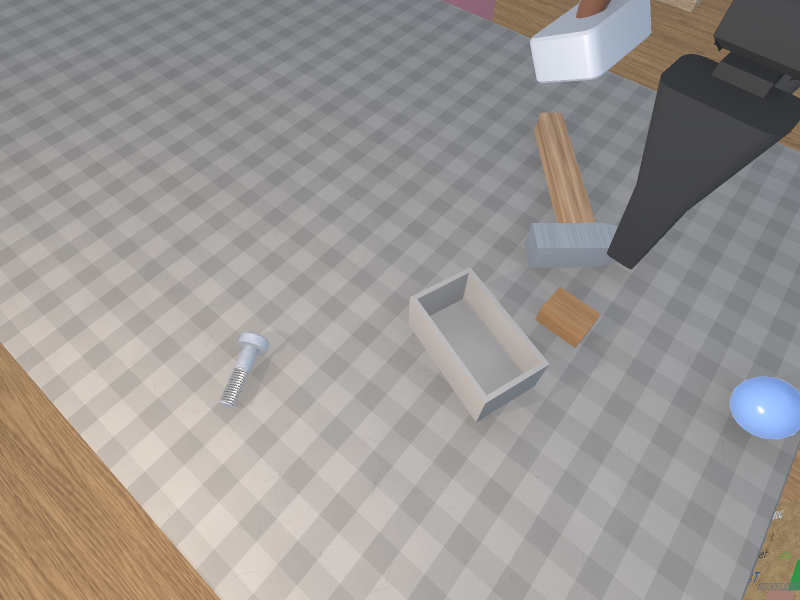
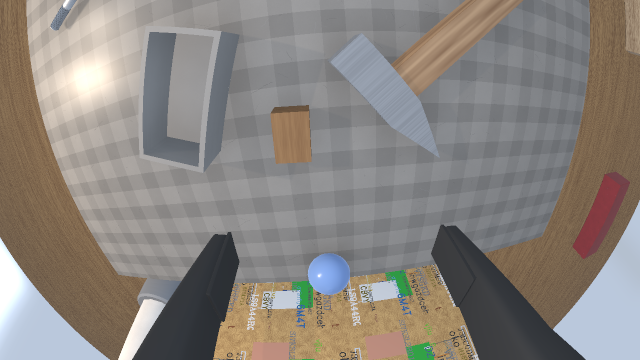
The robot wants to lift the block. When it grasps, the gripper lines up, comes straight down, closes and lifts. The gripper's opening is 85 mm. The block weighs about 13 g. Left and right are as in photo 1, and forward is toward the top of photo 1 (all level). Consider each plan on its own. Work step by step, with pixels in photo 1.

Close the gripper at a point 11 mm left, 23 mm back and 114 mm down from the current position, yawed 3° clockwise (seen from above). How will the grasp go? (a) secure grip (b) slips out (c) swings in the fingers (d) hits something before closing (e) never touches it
Open fingertips: (553, 366) and (615, 303)
Their height above the table: 6 mm
Way in: clear.
The fingers overlap it by 15 mm from their tips.
Width at the pads: 27 mm
Once gripped, the pads press on it head-on.
Weight: about 13 g
Center of mass: (567, 317), 17 mm horizontally from the middle of where it's gripped
The pads can hold that.
Answer: a

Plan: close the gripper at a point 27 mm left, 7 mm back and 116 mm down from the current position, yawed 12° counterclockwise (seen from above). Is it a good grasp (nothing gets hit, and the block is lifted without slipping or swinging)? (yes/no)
Open fingertips: (542, 356) and (580, 281)
Their height above the table: 5 mm
Way in: clear.
The fingers overlap it by 16 mm from their tips.
Width at the pads: 29 mm
Once gripped, the pads press on it head-on.
Weight: about 13 g
Center of mass: (567, 317), 3 mm horizontally from the middle of where it's gripped
The pads can hold that.
Answer: yes
